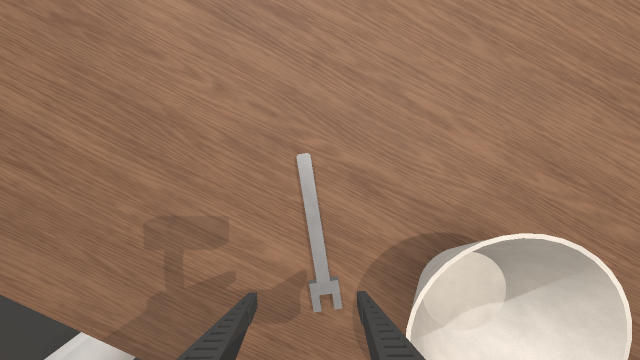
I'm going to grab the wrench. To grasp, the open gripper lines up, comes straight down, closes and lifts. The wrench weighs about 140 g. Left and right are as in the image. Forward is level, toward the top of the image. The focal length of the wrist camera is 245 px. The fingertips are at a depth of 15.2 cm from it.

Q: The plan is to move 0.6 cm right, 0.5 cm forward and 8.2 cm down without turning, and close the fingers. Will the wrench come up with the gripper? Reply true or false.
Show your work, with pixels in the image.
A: Open fingertips: (286, 244) and (351, 243)
Their height above the table: 1.3 cm
Way in: clear.
Between the pads: nothing. They close 0.5 cm short of it.
Answer: false

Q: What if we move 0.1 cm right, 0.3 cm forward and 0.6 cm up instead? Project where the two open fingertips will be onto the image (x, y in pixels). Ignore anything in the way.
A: (255, 300) and (359, 298)

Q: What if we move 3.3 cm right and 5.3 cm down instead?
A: (313, 262) and (387, 261)

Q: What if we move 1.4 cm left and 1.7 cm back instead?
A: (236, 325) and (334, 324)

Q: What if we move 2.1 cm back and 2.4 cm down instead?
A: (266, 308) and (351, 307)

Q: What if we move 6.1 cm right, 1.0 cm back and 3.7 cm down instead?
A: (348, 284) and (429, 283)

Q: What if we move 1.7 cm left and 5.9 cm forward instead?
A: (226, 206) and (330, 204)

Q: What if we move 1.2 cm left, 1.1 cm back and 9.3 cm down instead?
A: (269, 256) and (331, 255)
